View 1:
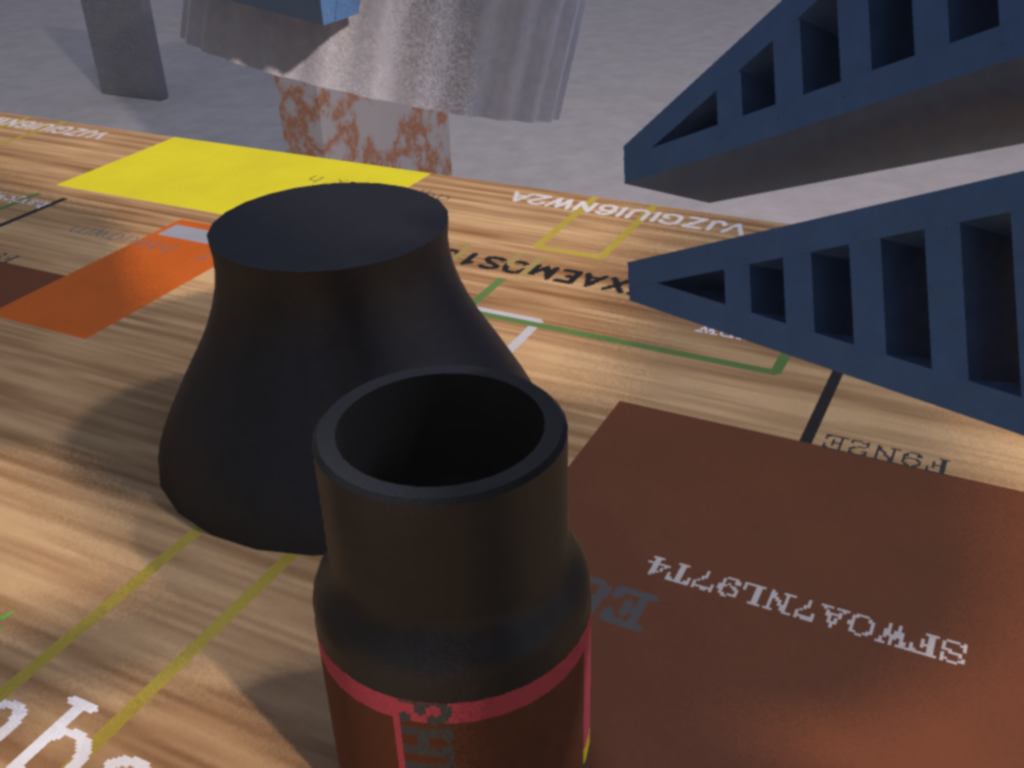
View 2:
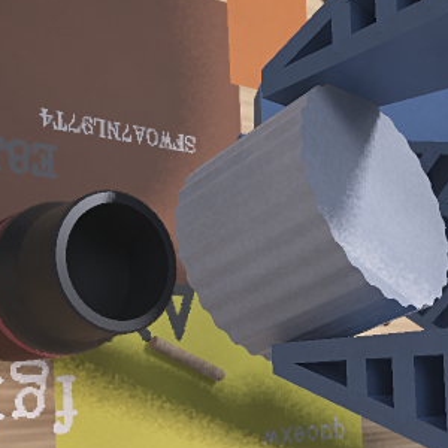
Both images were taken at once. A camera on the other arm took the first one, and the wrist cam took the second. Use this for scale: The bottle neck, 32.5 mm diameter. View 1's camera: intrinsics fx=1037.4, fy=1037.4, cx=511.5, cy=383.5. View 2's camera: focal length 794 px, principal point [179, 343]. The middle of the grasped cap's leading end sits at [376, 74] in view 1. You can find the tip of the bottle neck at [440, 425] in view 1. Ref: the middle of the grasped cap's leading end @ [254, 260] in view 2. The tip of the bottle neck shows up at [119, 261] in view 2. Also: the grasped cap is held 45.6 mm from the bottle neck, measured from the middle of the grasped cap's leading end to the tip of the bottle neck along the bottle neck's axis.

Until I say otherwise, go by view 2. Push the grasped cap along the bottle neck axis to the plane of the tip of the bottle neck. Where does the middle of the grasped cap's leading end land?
[120, 292]
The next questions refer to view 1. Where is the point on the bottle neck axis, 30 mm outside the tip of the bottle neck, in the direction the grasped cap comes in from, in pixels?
[422, 200]
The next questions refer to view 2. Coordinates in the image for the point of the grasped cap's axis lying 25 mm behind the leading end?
[372, 197]
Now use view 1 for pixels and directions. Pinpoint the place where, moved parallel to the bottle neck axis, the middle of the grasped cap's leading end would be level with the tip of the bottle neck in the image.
[412, 453]
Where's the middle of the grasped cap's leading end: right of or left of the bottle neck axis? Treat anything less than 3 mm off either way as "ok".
left
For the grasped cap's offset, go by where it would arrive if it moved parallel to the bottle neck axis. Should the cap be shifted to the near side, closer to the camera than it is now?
No
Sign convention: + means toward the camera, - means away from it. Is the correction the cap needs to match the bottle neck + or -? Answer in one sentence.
The correction is -.
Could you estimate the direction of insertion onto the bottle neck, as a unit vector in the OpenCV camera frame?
[0.03, 0.86, 0.50]
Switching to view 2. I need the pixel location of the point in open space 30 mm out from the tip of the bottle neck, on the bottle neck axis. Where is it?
[199, 237]
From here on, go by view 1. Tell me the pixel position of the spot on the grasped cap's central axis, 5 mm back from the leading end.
[385, 23]
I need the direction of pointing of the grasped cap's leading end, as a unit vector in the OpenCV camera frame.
[-0.22, 0.91, 0.35]
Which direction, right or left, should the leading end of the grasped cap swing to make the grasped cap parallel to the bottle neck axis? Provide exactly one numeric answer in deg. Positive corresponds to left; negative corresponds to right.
-15.2
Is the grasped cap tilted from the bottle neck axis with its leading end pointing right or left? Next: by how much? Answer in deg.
left, 15.2°
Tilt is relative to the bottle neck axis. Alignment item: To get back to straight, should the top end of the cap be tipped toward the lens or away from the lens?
The top end should be tipped 7.5° toward the lens.
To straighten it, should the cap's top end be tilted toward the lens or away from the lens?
Toward the lens, 7.5 degrees.
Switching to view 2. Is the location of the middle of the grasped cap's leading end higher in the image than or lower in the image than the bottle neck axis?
lower
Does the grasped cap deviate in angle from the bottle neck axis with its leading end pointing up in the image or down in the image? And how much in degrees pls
down, 11.5°
